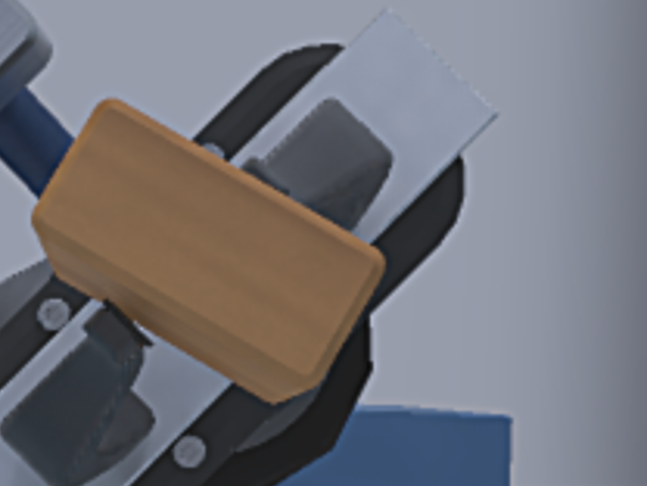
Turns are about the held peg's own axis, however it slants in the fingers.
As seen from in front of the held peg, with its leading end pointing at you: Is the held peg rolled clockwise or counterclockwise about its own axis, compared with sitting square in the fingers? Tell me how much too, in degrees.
15 deg counterclockwise
